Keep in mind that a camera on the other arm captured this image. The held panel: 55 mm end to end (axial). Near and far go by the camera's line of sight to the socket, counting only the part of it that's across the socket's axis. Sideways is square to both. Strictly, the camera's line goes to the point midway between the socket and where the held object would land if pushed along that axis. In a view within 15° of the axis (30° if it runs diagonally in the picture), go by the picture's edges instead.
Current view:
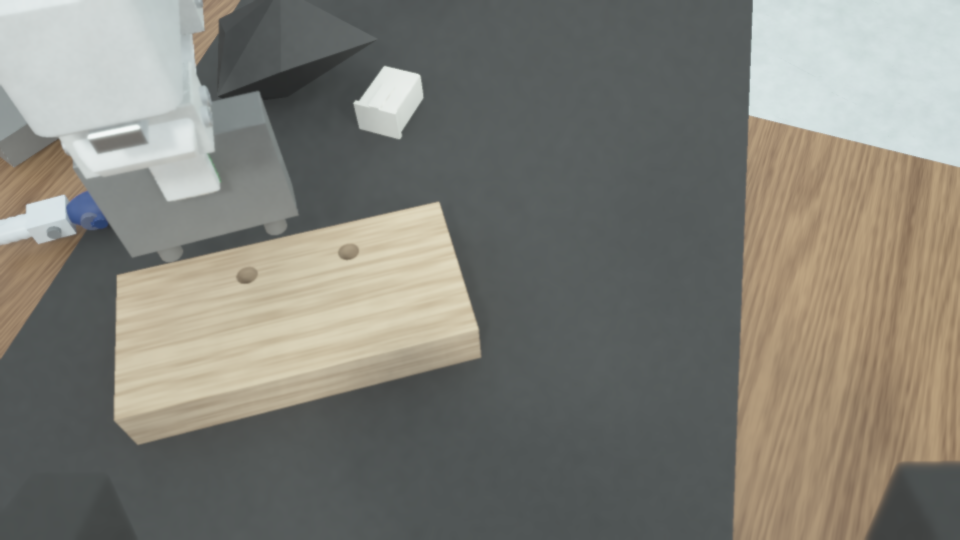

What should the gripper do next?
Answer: Turn the held panel 2.2° clockwise, as seen from its top. Move the held panel 20.3 mm right and 14.6 mm toward the camera. Then guide it straight in.
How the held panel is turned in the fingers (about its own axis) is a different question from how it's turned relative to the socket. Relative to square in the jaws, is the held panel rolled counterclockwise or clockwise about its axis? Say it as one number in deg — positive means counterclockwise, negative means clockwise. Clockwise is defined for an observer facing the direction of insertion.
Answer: 2.2
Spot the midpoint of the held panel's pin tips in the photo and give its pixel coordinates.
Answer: (225, 241)
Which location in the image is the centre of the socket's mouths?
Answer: (298, 263)
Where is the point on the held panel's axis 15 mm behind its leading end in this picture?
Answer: (211, 213)
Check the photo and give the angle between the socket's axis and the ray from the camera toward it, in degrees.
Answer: 39.8
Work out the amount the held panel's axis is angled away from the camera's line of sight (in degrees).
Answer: 43.5
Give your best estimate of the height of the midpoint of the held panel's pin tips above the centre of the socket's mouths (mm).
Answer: 9.7
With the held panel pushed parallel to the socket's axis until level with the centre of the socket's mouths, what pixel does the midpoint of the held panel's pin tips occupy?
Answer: (233, 257)
